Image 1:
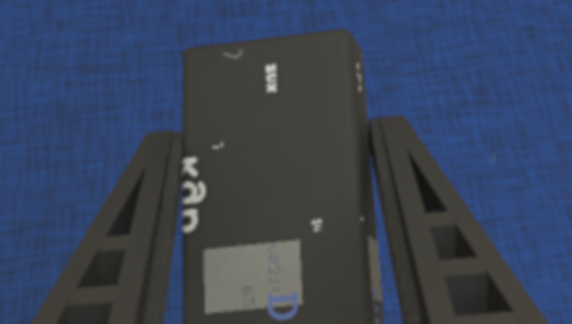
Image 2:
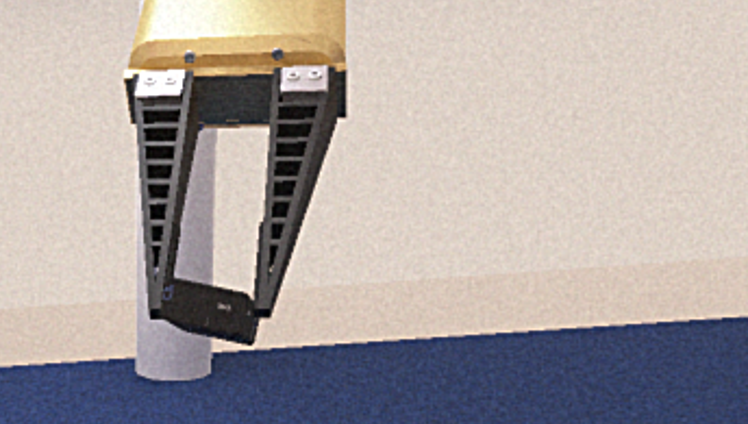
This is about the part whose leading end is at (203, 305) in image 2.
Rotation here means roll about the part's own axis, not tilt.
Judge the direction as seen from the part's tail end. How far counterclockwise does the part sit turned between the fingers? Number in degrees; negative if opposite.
+12
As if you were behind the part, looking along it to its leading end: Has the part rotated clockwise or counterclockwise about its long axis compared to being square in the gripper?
Counterclockwise
